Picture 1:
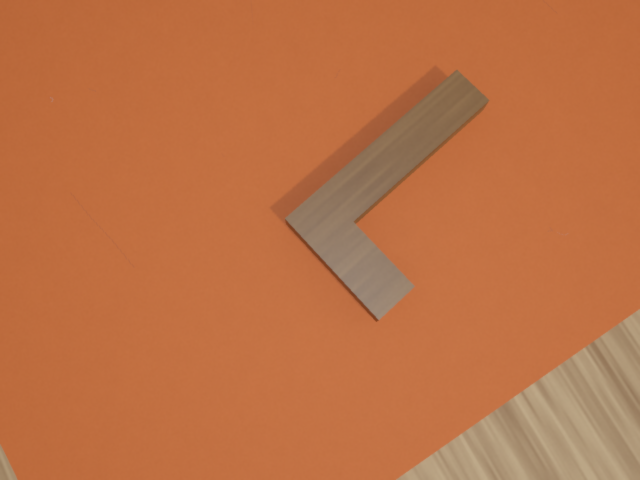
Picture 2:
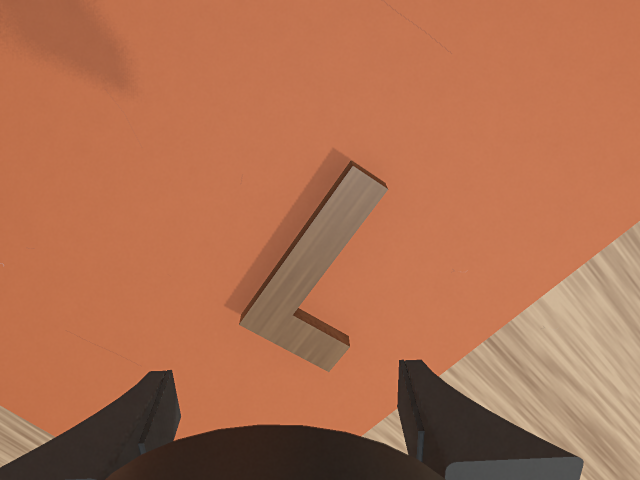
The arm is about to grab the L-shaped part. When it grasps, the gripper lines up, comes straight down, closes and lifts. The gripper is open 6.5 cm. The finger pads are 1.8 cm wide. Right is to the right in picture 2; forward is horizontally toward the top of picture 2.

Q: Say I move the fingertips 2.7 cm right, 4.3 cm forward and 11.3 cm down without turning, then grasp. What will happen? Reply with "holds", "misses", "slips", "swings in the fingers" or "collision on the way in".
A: slips
